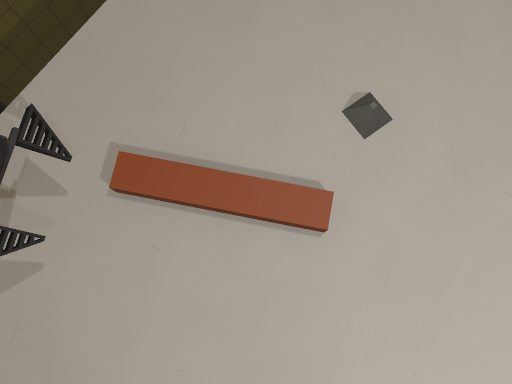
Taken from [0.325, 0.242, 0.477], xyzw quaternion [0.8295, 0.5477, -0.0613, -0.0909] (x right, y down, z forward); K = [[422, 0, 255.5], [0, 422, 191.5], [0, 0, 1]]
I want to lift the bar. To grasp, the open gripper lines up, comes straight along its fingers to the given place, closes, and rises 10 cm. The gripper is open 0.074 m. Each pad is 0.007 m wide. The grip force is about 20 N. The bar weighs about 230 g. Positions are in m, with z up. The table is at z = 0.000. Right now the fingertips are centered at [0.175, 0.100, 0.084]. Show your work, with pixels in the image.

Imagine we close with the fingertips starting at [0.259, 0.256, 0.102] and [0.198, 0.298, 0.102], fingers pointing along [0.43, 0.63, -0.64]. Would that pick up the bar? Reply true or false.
Open fingertips: [241, 211] and [257, 135]
Their height above the table: 0.102 m
Way in: clear.
Between the pads: nothing. They close 0.098 m to the side of it.
Answer: false
